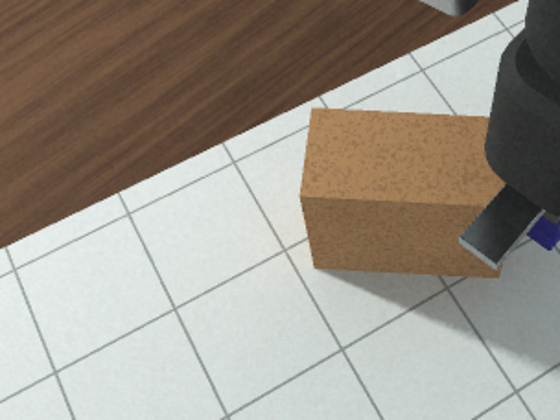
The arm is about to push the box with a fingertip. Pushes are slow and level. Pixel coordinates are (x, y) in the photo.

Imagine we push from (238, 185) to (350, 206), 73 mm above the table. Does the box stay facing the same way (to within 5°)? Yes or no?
No

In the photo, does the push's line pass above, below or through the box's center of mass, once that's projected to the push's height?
Below it

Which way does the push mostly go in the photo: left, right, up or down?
right
